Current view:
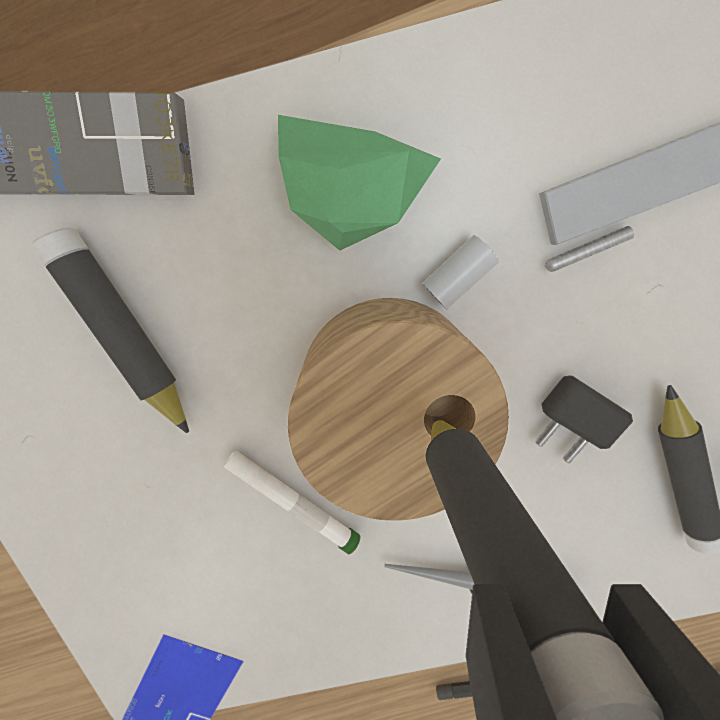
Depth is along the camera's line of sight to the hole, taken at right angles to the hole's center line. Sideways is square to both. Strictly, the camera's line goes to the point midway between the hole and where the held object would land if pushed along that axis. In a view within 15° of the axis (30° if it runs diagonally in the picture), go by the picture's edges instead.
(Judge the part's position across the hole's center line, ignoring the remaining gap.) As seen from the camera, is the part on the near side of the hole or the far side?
near

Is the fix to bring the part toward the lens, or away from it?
Away from the lens, 4.8 mm.

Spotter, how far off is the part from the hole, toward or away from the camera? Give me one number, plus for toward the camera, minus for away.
+4.8 mm

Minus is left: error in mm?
-5.1 mm

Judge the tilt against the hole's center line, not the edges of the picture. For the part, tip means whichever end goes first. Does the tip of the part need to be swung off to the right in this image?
Yes.

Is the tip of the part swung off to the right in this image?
No.

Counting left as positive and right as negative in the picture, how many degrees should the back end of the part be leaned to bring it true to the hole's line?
2°
